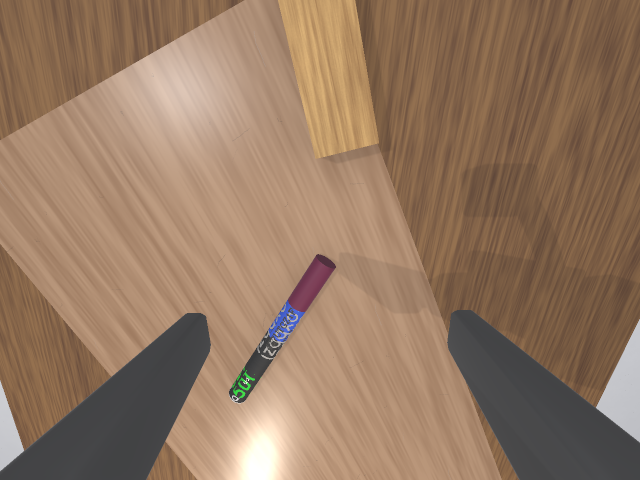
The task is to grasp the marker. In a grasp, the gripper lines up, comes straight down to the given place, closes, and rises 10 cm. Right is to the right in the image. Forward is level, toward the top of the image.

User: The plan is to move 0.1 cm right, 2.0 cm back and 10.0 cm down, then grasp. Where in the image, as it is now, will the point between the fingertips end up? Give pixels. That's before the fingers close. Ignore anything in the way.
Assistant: (327, 264)

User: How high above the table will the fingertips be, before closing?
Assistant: 1.4 cm

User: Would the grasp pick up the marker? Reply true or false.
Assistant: false
